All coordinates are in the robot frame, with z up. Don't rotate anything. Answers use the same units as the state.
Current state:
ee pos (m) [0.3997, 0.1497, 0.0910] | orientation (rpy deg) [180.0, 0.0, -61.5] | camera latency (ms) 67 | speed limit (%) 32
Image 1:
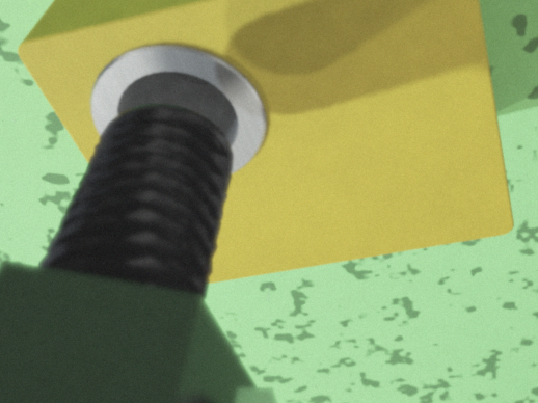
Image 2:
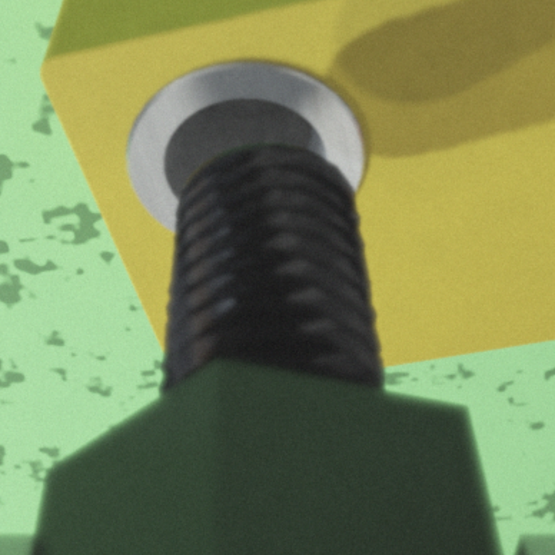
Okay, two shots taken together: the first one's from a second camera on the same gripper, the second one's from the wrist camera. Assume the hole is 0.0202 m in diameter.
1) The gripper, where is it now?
[0.3997, 0.1497, 0.0910]
